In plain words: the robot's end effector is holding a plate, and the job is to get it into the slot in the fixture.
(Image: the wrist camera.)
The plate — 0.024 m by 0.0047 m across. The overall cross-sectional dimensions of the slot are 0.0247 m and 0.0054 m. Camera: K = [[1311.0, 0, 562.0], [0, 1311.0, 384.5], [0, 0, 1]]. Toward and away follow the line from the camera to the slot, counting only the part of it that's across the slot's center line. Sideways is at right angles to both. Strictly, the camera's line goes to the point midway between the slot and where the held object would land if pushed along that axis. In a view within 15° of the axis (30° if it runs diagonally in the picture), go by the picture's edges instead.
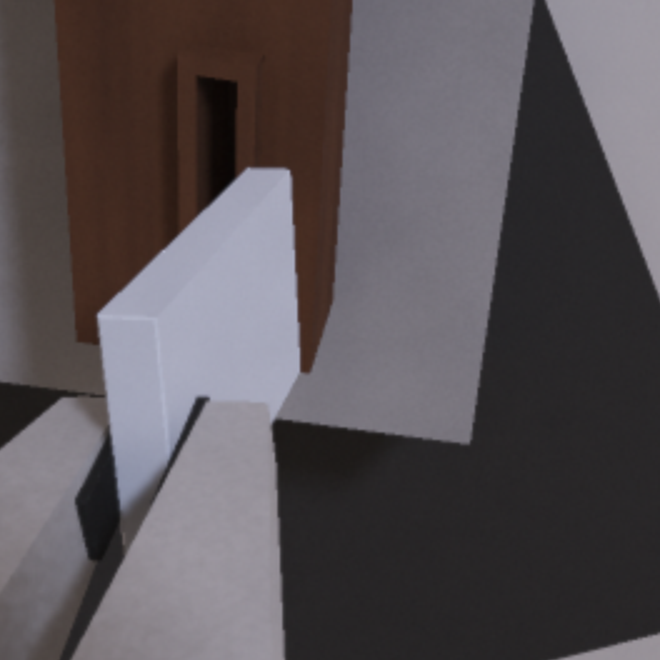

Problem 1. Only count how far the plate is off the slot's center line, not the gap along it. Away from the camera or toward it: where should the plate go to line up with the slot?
Away from it

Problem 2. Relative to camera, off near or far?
Near

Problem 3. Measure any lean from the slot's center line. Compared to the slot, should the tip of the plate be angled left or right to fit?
Left.

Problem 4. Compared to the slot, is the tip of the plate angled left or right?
Right.

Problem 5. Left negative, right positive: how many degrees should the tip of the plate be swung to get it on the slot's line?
-6°

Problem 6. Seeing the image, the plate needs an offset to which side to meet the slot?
The left

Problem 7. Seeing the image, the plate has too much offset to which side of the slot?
The right

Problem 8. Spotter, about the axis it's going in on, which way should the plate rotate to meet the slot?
Clockwise

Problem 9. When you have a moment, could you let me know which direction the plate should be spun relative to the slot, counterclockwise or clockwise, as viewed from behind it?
Clockwise

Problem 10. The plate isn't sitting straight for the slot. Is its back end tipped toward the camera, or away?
Toward
